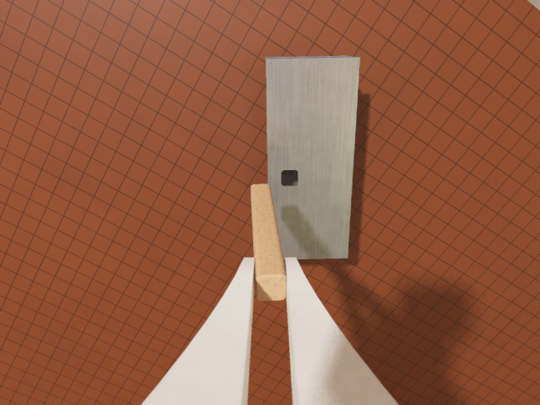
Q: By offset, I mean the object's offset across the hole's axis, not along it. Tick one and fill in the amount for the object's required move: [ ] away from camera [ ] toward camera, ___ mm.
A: Away from camera, 6.7 mm
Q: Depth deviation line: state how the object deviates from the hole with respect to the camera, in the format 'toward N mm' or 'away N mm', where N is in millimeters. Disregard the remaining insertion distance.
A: toward 6.7 mm
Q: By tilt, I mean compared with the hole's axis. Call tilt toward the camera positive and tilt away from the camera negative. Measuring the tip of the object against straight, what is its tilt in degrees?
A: +3.1°
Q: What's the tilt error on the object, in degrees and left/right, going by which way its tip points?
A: 2.9° left
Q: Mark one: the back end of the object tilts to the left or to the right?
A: right
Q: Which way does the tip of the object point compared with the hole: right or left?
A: Left
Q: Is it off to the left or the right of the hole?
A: left
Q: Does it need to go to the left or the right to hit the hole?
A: right
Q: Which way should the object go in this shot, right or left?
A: It should go right.
